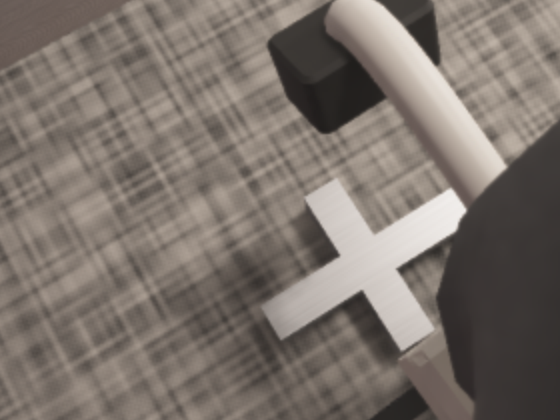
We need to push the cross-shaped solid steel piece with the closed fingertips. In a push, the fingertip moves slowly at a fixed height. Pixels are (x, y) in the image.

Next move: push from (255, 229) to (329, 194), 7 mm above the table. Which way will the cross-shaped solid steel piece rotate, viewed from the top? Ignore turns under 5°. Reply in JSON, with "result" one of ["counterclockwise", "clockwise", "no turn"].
{"result": "clockwise"}
